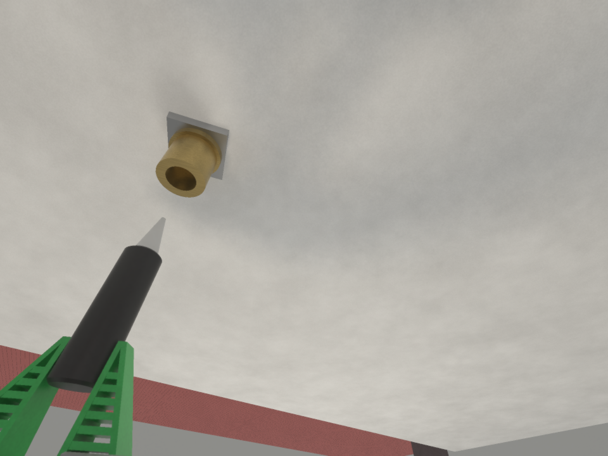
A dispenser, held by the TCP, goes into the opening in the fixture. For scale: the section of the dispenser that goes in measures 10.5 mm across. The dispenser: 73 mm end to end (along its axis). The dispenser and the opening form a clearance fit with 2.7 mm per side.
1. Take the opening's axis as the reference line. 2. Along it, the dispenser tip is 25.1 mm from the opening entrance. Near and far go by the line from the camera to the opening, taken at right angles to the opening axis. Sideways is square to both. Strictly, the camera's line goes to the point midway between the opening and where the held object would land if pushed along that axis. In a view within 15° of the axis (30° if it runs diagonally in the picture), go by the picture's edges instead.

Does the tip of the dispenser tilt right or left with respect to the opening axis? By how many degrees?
left, 1 deg

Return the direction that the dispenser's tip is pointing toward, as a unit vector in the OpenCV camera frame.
[0.05, -0.75, 0.66]

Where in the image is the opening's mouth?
[181, 179]

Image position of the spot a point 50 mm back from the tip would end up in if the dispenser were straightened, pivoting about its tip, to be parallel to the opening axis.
[109, 316]

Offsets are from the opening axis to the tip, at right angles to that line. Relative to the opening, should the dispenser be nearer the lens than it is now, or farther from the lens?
Nearer

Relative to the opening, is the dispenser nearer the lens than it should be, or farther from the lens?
Farther

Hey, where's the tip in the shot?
[163, 218]

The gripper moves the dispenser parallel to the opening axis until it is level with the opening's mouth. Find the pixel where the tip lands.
[181, 186]

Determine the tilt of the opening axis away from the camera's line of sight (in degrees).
45 deg

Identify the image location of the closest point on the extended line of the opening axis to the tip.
[162, 211]
